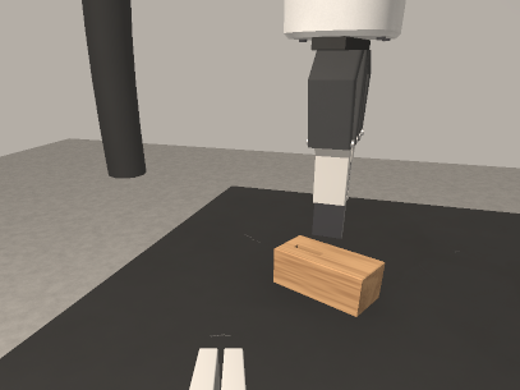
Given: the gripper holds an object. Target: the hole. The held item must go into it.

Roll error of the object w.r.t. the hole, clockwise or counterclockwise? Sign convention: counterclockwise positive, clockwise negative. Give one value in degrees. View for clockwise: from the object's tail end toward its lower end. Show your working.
Across its lower end, its midline runs from (312, 233) to (341, 237)
Matched to the hole, that would run from (314, 231) to (339, 239)
So it's rolled about 20° counterclockwise
Final answer: +20
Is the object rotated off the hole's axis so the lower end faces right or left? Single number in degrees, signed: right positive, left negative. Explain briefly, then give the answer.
Lower end at (326, 235)
20 mm back along its center line: (329, 211)
If it were straight, that would be at (329, 210)
The difference has a component of 0.1 px right
At about 1.38 px/mm, that's 0.1 / 1.38 = 0.1 mm
Its tail end leans asin(0.1 / 20) = 0° that way
Final answer: 0
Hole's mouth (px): (308, 249)
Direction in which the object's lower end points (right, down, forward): [0.01, 0.85, 0.52]
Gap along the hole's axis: 9.2 mm
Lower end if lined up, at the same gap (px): (309, 238)
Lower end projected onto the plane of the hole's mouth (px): (325, 246)
